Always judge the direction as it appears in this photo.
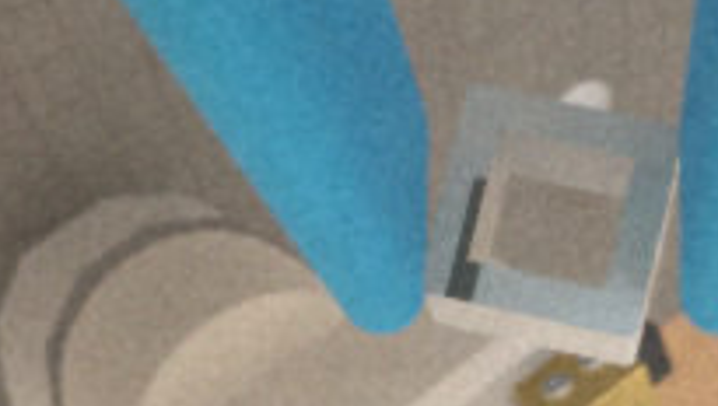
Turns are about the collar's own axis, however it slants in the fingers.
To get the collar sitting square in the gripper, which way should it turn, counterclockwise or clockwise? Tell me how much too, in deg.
12.8° counterclockwise
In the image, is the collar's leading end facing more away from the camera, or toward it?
Away
